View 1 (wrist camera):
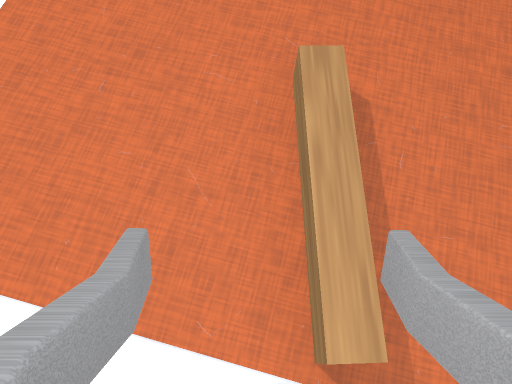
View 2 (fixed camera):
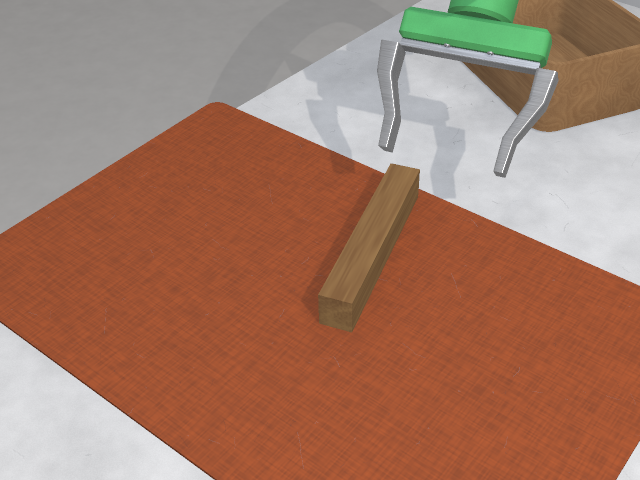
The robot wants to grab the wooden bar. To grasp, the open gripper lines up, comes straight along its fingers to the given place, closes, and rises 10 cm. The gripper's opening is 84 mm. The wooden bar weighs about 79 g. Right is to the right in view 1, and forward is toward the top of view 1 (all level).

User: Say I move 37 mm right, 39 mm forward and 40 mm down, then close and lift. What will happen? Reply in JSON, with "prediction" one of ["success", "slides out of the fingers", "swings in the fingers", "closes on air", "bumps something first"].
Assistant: {"prediction": "success"}

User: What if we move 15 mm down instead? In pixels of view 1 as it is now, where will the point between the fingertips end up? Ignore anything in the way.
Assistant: (265, 265)

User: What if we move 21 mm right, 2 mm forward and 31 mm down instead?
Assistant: (313, 267)

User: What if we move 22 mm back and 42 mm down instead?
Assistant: (262, 328)

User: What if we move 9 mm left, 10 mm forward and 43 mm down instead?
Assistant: (242, 255)

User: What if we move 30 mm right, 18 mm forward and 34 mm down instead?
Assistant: (329, 233)

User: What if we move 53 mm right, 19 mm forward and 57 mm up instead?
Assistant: (493, 131)
